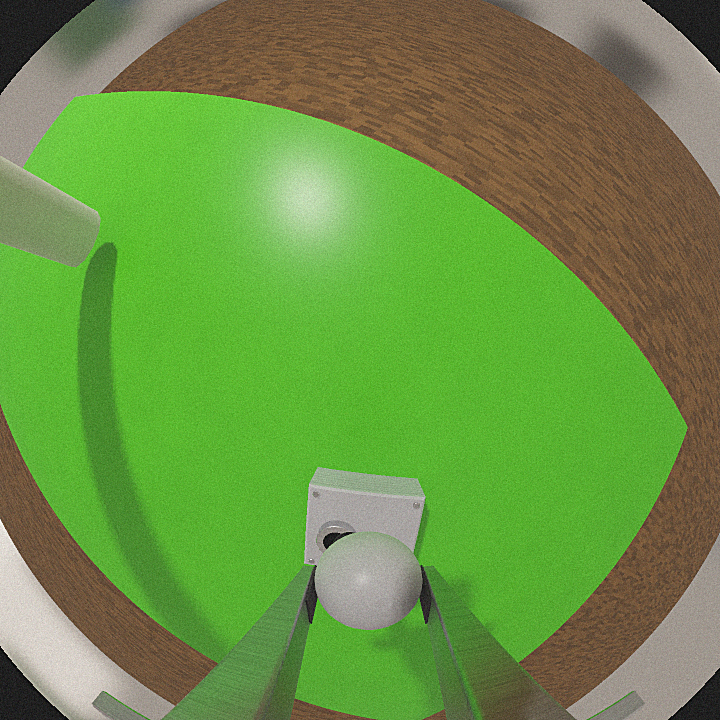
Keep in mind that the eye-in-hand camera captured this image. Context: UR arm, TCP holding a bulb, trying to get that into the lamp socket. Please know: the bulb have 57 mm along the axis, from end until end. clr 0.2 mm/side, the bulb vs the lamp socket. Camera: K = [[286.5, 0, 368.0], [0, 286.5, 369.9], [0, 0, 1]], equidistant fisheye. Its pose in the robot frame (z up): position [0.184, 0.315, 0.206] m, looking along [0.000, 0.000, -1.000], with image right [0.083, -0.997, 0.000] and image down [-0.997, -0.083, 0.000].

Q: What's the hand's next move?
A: Swing the bulb's tail end 11° left and 18° farther from the camera, pivoting on its leading end. Move the bulb 0.0071 m left and 0.0303 m farther from the camera. Then push it straight in.
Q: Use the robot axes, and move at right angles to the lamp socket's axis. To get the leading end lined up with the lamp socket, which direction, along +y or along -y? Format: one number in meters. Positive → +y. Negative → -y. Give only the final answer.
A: 0.0092
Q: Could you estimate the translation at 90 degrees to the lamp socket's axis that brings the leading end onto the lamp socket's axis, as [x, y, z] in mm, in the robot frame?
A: [-29.7, 9.2, 0.0]
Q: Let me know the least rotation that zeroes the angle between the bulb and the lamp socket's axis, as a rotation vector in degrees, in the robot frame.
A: [-13, -17, 0]
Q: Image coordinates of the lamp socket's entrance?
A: (336, 543)
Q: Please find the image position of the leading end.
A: (348, 547)
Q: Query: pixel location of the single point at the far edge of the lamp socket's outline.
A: (334, 553)
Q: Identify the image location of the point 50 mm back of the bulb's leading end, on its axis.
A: (377, 594)
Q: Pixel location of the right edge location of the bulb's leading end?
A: (364, 548)
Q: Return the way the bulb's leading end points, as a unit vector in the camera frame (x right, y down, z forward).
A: [-0.24, 0.27, 0.93]
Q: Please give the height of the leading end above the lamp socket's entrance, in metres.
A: 0.0450 m
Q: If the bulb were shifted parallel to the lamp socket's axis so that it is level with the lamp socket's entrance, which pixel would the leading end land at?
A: (353, 506)
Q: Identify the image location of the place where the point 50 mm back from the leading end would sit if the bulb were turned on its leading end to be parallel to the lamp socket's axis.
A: (339, 625)
